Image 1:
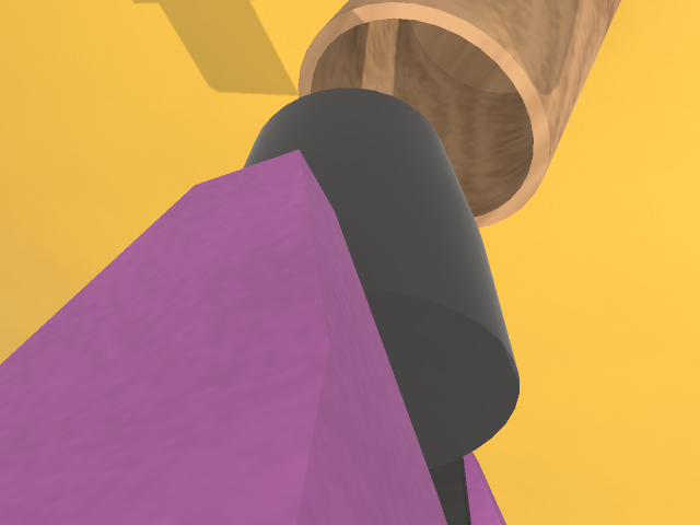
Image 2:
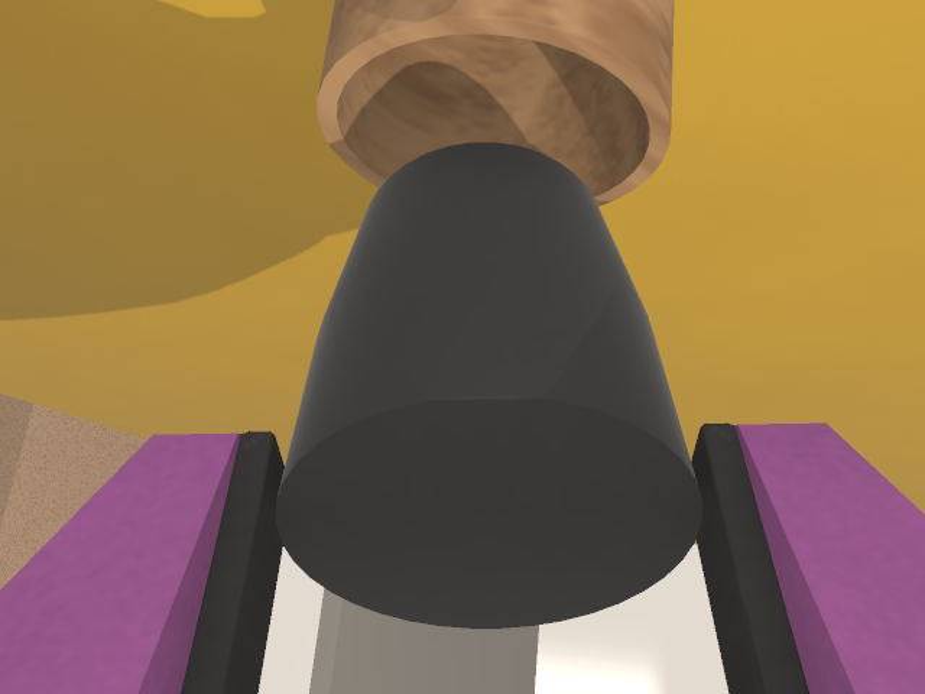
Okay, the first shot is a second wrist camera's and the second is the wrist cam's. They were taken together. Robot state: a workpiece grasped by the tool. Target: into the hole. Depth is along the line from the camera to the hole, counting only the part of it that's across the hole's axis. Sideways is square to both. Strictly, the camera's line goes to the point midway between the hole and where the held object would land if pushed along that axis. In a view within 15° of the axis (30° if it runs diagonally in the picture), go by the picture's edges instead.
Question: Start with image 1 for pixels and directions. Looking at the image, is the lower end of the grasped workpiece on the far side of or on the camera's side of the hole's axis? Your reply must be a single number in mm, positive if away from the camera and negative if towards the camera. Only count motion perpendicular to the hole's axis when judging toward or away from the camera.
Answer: 3.5
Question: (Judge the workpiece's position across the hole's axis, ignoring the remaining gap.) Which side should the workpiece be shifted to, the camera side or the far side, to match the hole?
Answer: The camera side, 3.5 mm.
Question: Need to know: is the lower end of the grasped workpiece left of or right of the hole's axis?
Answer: left
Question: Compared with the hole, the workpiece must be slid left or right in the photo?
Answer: Right
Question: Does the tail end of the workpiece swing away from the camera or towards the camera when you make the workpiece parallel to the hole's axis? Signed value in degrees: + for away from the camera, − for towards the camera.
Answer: 15
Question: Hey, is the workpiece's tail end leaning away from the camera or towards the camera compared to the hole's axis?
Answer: towards
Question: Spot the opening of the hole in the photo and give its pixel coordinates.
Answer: x=415, y=130
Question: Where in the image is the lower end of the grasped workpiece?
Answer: x=348, y=173
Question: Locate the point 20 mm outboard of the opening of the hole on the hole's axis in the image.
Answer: x=338, y=247
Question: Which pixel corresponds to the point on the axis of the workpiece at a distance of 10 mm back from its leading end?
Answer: x=347, y=234
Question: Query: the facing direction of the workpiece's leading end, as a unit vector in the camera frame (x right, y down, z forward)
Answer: [0.00, -0.72, 0.69]
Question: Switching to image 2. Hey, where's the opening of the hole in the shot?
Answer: x=491, y=138
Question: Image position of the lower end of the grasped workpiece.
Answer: x=482, y=246
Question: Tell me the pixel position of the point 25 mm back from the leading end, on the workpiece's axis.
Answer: x=486, y=472
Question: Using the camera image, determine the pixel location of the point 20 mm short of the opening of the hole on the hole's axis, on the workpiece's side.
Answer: x=469, y=351
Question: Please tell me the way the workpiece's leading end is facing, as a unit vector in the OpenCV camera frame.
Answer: [0.00, -0.72, 0.69]
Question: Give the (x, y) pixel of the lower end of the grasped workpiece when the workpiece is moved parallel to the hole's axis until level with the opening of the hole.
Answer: x=490, y=167
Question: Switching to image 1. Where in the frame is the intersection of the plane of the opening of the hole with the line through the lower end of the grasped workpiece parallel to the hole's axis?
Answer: x=378, y=131
